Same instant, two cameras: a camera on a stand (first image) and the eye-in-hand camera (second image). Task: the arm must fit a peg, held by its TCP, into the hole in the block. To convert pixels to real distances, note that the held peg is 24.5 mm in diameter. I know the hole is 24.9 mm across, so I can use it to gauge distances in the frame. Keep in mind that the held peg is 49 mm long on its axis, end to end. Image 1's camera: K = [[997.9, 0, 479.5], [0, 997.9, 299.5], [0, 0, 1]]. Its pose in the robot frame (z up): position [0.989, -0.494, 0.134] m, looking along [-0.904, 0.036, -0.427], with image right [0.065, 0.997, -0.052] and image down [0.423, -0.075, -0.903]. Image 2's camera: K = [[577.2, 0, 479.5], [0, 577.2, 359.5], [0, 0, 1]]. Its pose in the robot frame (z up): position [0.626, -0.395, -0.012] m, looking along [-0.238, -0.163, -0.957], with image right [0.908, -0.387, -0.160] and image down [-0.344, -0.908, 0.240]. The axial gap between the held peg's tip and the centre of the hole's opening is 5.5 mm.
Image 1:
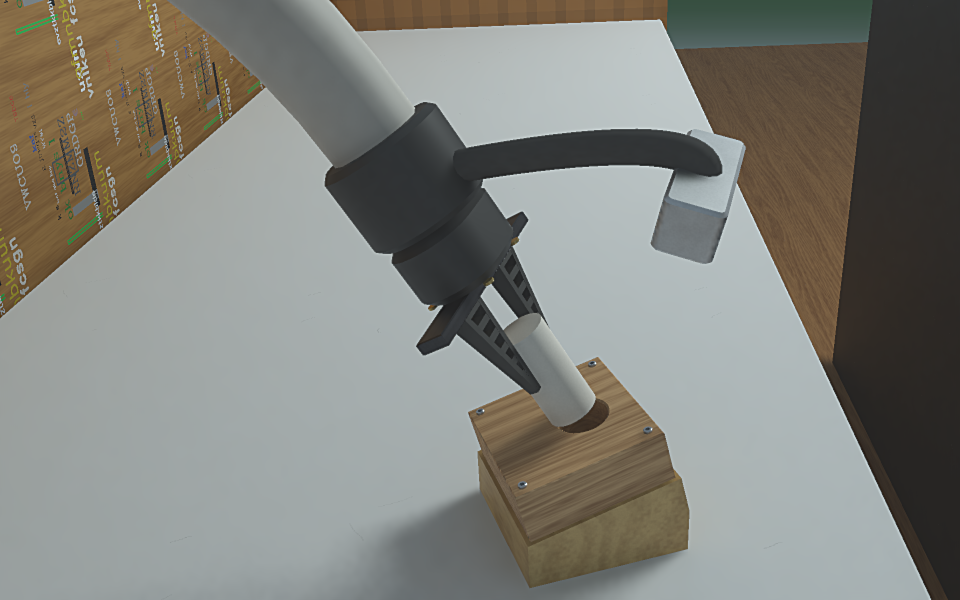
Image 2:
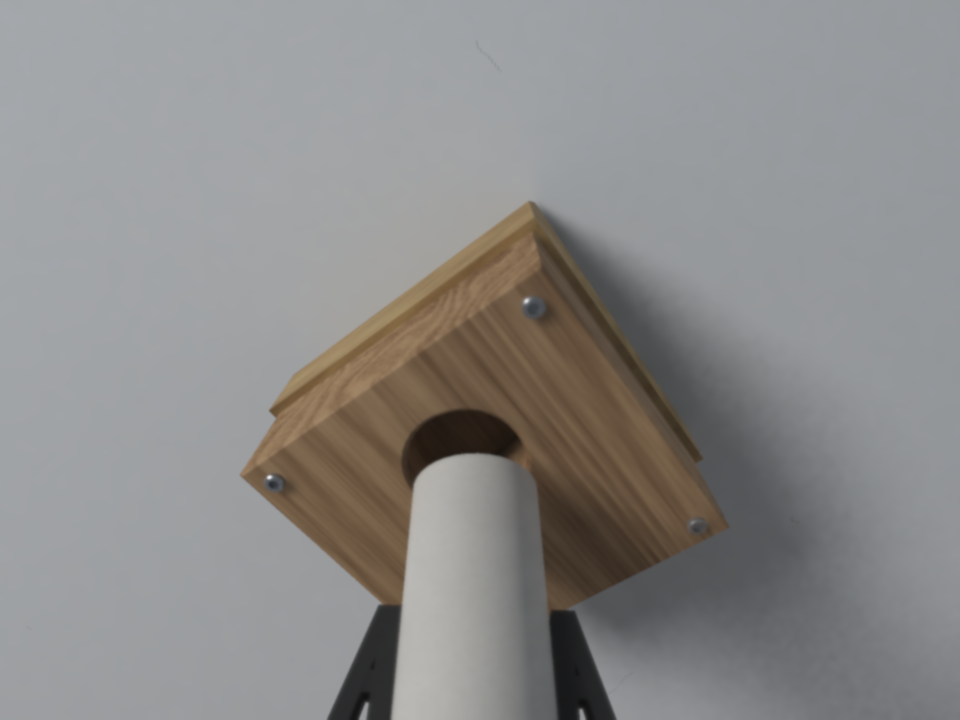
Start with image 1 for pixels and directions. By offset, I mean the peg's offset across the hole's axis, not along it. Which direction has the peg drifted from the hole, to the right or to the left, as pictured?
It has drifted to the left.
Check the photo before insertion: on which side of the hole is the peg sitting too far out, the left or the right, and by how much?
The left, 3.2 mm
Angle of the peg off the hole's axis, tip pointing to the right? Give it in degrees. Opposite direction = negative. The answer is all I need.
16.2
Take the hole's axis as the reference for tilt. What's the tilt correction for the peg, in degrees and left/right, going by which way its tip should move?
16.2° left
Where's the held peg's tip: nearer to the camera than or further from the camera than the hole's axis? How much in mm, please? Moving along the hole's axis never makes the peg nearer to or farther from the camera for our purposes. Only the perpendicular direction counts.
nearer, 0.7 mm
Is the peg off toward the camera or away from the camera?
toward the camera
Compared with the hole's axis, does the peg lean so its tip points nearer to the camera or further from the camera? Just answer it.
nearer
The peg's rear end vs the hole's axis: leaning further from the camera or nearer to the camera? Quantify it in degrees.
further, 6.3 degrees
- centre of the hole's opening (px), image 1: (581,415)
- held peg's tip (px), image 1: (572,408)
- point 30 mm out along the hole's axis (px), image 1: (566,363)
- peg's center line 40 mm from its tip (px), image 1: (528,344)
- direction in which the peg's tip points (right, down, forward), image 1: [0.54, 0.77, 0.34]
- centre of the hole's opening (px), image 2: (466,464)
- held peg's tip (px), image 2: (475,492)
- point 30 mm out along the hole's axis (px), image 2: (458,576)
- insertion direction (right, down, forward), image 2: [0.02, -0.43, 0.90]
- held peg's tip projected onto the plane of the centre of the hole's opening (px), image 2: (475,475)
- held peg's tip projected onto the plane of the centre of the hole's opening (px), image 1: (575,417)
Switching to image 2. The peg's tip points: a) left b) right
a
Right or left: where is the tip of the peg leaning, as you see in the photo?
left
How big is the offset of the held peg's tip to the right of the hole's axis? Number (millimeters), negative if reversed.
2.1
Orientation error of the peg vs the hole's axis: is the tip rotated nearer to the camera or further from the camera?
nearer
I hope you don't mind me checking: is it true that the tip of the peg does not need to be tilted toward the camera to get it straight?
Yes
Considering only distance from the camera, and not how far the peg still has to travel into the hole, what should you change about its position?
Move it closer to the camera
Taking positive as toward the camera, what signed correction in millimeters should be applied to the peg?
+2.5 mm
